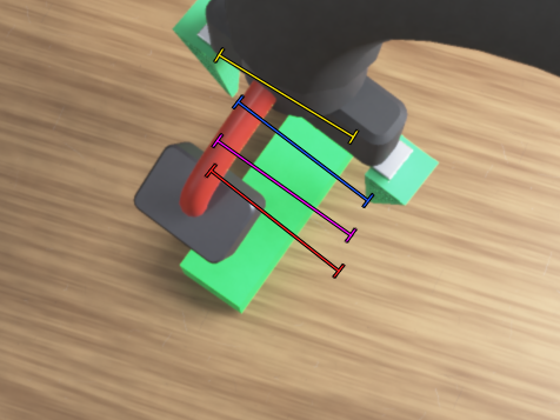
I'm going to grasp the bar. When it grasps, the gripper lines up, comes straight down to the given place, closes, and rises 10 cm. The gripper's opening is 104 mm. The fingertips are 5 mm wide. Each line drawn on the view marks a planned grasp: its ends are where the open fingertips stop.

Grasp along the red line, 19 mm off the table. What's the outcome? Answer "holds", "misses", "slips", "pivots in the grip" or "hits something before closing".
holds
